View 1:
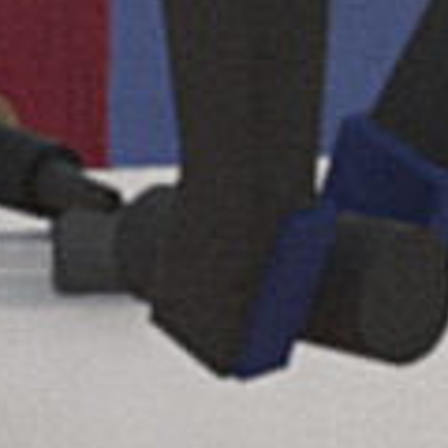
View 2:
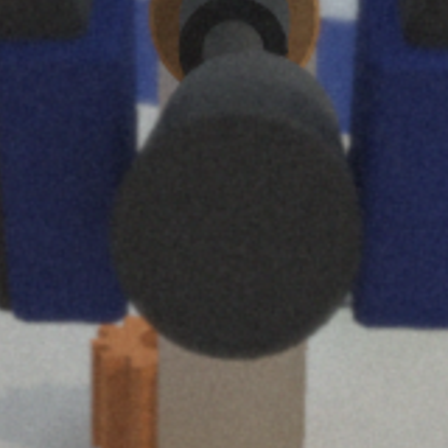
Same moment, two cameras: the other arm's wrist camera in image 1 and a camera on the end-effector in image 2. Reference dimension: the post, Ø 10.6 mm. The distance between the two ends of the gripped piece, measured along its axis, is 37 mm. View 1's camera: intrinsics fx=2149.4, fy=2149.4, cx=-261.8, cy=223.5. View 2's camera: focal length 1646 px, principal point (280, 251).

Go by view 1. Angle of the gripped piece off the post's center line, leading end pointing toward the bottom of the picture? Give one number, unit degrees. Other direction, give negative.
+5
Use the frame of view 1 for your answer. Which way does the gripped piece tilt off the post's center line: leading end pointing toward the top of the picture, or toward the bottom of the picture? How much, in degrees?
5° down
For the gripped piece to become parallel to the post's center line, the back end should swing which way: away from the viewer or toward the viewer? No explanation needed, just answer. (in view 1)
away
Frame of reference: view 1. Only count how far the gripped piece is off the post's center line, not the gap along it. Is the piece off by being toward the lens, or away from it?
Away from the lens, 3 mm.
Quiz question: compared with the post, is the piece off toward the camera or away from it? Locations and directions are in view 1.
Away from it
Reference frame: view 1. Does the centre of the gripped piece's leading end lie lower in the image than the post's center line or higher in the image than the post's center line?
lower
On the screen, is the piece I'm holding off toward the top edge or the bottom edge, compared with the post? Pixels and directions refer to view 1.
bottom
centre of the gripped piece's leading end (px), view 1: (158, 243)
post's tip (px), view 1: (113, 201)
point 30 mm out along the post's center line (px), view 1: (310, 265)
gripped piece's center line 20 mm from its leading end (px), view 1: (287, 271)
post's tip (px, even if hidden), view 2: (231, 75)
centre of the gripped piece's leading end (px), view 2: (250, 141)
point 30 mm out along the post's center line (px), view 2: (226, 175)
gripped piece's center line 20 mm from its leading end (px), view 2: (243, 186)
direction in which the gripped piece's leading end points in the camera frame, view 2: [0.00, -0.21, 0.98]
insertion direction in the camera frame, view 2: [-0.02, -0.31, 0.95]
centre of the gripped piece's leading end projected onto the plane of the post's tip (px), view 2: (250, 123)
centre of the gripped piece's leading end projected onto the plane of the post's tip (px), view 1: (123, 231)
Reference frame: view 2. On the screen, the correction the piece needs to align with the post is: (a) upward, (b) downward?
(a) upward
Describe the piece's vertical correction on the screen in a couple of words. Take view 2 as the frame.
Move it up
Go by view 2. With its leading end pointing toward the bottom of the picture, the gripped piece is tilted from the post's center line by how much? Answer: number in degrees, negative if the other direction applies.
+6
